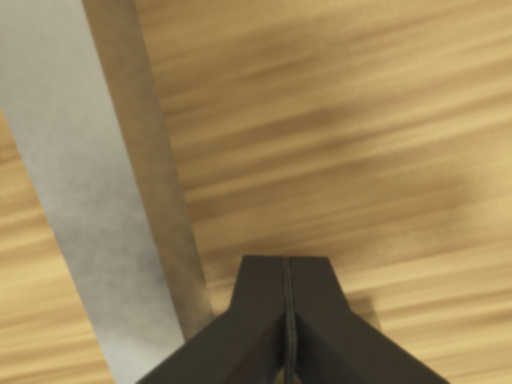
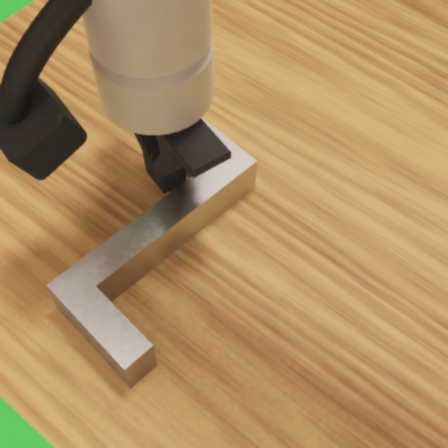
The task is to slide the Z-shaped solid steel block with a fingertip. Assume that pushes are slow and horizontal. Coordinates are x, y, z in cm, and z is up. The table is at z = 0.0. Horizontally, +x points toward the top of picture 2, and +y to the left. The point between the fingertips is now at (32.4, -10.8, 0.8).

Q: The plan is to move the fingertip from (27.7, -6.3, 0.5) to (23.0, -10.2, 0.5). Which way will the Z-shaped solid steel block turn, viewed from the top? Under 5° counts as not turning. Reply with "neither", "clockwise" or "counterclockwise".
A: counterclockwise
